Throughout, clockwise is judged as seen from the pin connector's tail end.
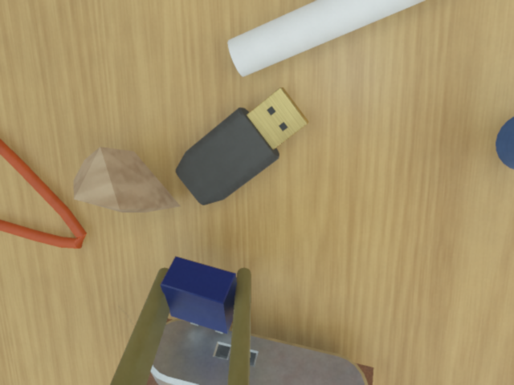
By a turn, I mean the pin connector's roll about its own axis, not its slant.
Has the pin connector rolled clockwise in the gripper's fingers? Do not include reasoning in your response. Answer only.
yes

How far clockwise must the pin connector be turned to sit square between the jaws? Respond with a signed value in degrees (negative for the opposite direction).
-18
